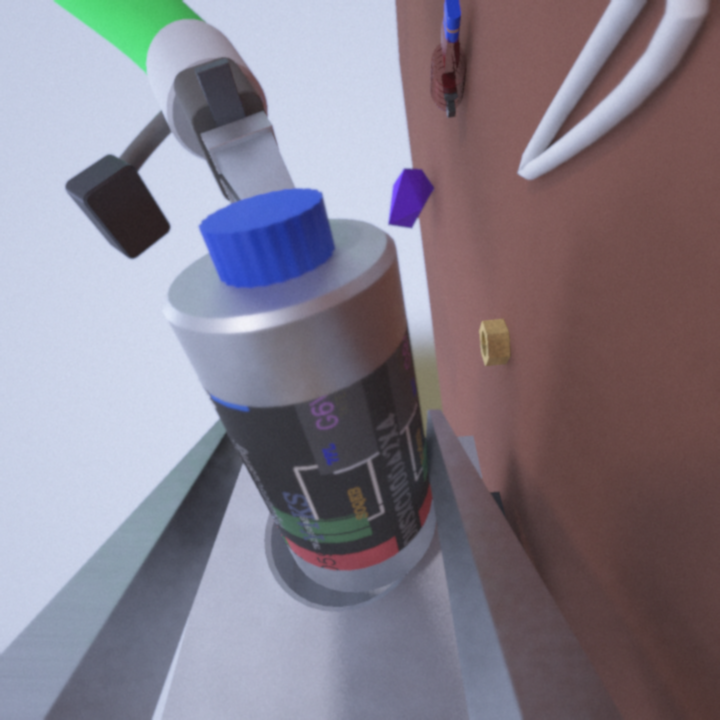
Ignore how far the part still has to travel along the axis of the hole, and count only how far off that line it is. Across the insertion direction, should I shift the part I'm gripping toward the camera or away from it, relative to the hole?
I should shift it away from the camera.
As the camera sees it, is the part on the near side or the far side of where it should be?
the near side
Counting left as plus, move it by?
8 mm
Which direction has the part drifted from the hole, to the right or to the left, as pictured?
It has drifted to the right.
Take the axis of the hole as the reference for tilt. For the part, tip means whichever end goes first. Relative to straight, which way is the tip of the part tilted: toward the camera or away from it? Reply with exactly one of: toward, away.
toward
